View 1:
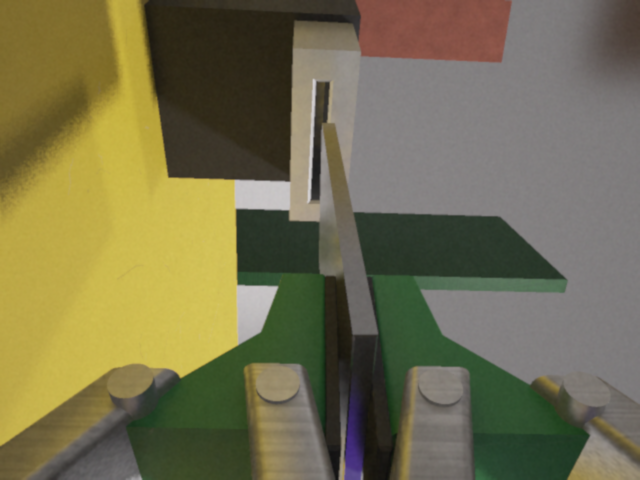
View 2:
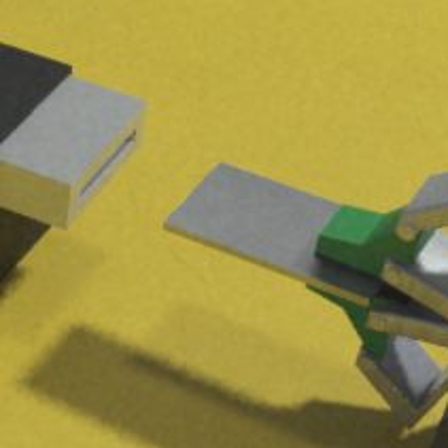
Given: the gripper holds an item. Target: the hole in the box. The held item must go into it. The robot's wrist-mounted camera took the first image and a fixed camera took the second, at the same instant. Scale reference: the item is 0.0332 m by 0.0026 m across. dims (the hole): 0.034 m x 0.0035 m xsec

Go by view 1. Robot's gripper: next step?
Tilt the item's tail end 3.0° away from the viewer, pivoting on its tip. Shift the item 0.9 mm to the left and 1.2 mm away from the viewer. Then guide it straight in.
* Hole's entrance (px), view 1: (319, 146)
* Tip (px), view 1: (326, 195)
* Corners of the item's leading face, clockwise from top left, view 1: (321, 122), (334, 122), (329, 257), (318, 257)
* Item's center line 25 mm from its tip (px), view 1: (334, 262)
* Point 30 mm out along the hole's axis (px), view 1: (323, 209)
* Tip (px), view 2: (191, 194)
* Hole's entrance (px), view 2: (108, 165)
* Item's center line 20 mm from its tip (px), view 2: (256, 218)
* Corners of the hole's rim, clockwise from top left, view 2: (135, 131), (133, 141), (80, 200), (81, 190)
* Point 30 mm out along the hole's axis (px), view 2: (204, 198)
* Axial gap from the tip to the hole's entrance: 26.5 mm
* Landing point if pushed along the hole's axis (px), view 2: (106, 165)
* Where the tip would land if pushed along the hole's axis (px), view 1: (322, 142)
